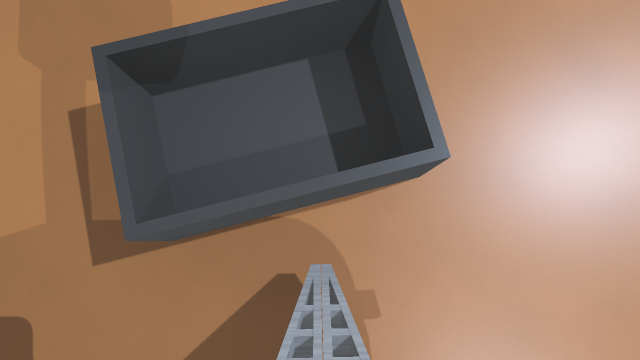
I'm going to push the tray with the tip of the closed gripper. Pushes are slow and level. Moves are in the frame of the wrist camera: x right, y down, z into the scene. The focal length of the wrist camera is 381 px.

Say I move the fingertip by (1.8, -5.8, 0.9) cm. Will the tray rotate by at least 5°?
Yes
